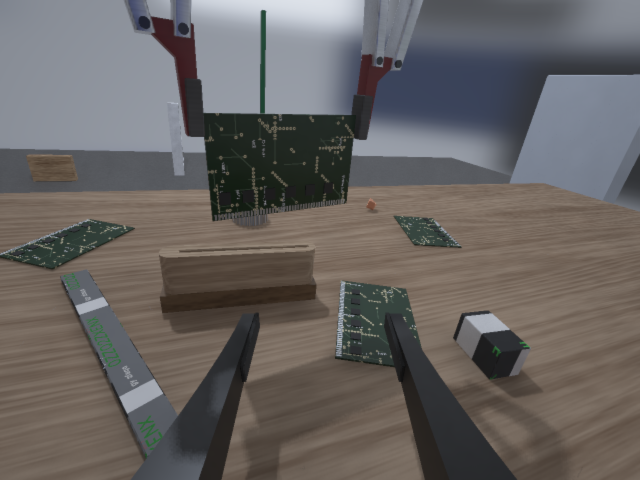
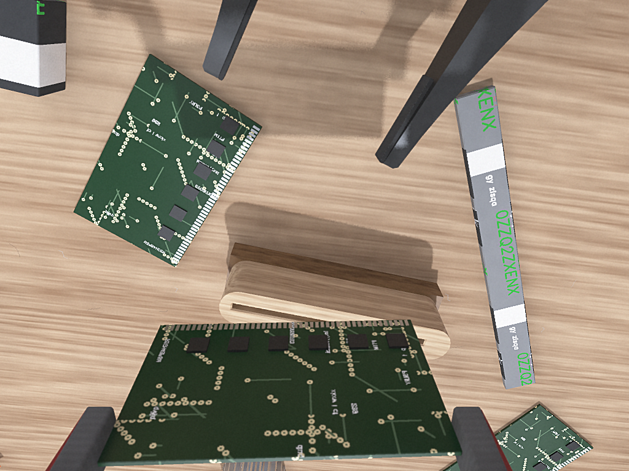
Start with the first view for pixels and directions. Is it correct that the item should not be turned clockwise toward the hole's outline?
No

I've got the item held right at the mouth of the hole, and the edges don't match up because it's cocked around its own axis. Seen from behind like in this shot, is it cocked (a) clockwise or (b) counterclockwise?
b

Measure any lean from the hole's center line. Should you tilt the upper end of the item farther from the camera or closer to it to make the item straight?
farther

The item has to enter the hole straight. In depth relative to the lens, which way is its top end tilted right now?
Toward the lens

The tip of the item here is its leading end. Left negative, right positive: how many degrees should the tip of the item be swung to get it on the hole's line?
-2°

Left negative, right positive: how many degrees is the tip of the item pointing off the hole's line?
2°

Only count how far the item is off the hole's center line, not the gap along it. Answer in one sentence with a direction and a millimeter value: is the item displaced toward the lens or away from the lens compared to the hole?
It is displaced 22 mm toward the lens.

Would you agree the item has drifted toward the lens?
Yes

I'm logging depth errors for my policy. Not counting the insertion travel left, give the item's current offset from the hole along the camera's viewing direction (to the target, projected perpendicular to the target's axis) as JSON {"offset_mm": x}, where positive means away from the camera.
{"offset_mm": -22}

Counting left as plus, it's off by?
-27 mm
